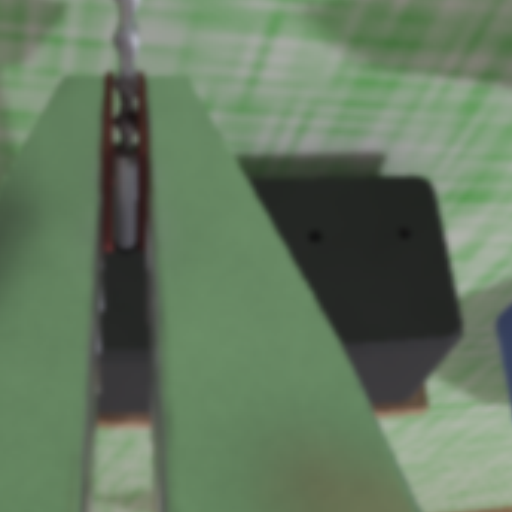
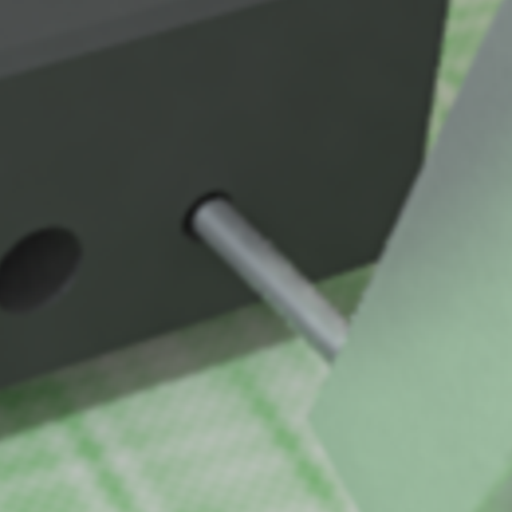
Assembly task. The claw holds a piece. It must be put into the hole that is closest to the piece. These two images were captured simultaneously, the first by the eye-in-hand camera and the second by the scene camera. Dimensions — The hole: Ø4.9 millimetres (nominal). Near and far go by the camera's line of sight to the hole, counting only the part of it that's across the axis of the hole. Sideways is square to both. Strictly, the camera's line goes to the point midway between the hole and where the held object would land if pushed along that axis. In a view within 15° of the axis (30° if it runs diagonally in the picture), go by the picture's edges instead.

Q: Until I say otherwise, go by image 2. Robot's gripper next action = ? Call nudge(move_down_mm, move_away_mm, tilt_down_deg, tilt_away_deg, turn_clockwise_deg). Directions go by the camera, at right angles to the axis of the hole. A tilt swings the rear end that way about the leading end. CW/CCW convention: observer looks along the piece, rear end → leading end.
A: nudge(0.2, 0.1, 0, 0, 0)
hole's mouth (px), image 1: (125,239)
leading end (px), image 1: (125,240)
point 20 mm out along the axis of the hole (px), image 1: (126,175)
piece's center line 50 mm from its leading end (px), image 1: (125,43)
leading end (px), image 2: (209,214)
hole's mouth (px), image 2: (207,216)
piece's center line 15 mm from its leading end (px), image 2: (319,323)
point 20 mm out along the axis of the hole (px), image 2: (355,364)
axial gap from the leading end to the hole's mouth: 0.2 mm
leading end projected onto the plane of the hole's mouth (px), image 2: (208,213)
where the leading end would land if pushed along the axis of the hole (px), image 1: (125,241)
